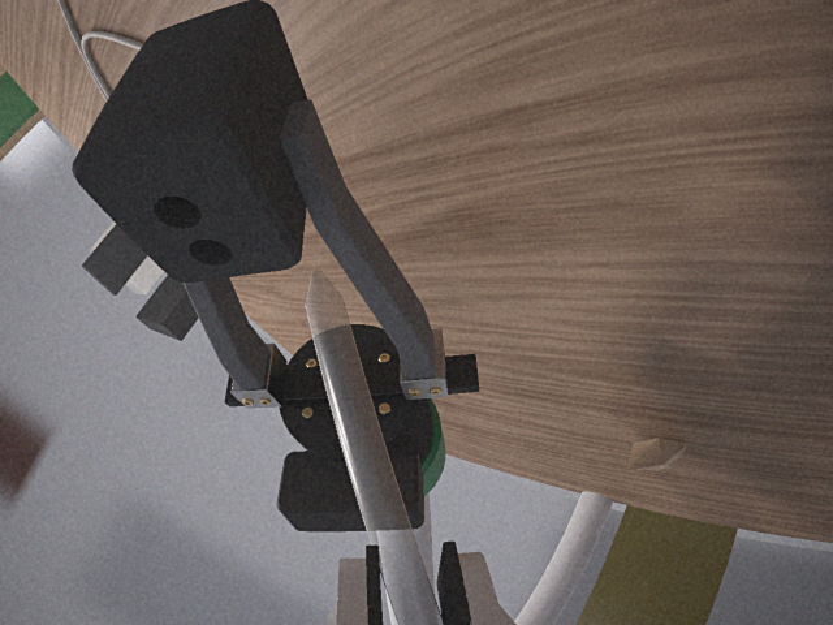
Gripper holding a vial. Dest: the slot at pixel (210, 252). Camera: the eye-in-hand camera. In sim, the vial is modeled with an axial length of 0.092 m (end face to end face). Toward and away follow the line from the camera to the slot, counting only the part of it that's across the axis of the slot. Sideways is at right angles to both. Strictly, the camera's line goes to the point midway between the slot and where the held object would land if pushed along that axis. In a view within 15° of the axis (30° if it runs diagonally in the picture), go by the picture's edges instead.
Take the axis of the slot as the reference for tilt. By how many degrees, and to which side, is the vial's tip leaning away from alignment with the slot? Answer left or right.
16 degrees, left

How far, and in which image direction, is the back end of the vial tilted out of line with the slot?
16° to the right

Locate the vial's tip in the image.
(316, 272)

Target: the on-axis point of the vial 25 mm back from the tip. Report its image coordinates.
(344, 379)

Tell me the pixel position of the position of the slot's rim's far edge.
(210, 264)

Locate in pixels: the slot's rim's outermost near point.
(209, 239)

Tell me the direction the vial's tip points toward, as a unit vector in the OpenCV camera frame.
[-0.30, -0.88, 0.36]

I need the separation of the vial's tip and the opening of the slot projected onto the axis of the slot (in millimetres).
1.4

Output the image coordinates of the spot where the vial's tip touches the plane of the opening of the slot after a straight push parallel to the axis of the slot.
(317, 266)

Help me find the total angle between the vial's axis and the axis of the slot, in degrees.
16
